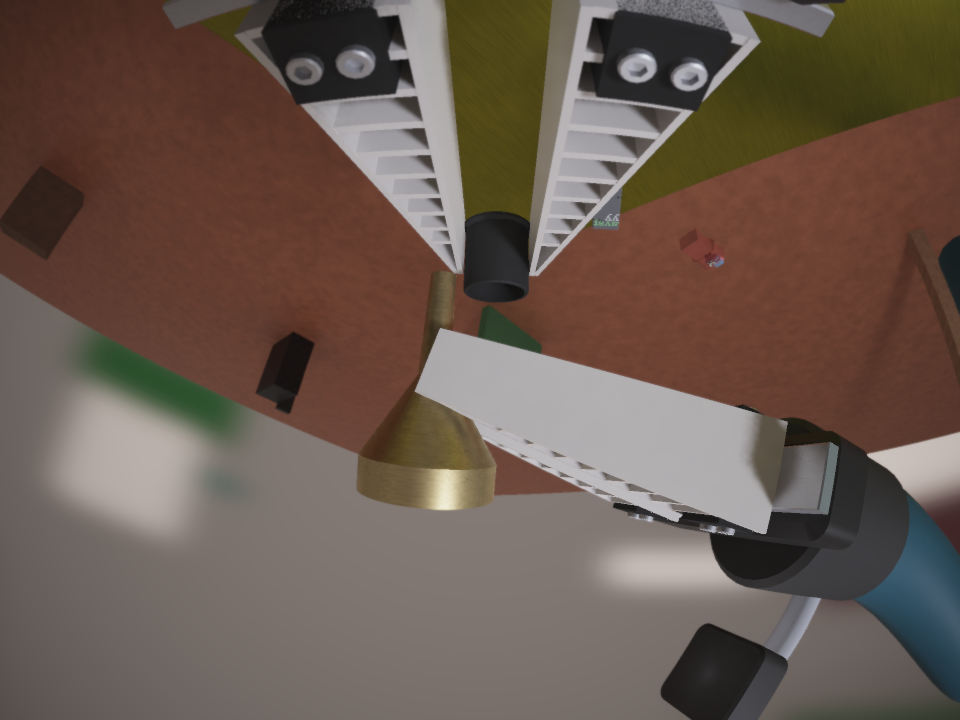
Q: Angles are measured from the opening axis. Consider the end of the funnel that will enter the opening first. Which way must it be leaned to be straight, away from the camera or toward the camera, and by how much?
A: Away from the camera, 5.1°

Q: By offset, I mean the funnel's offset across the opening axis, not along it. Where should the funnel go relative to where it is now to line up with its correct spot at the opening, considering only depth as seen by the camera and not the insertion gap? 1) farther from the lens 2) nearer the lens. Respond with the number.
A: 1

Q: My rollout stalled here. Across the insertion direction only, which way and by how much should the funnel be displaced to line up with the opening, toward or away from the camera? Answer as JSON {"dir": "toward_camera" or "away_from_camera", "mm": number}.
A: {"dir": "away_from_camera", "mm": 16}

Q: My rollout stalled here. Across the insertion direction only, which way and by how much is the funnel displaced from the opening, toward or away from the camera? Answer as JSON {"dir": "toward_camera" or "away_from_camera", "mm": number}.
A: {"dir": "toward_camera", "mm": 16}

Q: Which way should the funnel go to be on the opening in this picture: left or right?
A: right

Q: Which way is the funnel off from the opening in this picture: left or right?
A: left

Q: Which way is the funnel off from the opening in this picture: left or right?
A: left

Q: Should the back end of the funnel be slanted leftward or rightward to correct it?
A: It should be slanted rightward.

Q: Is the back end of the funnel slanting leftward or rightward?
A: It slants leftward.

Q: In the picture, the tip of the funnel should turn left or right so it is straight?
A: left
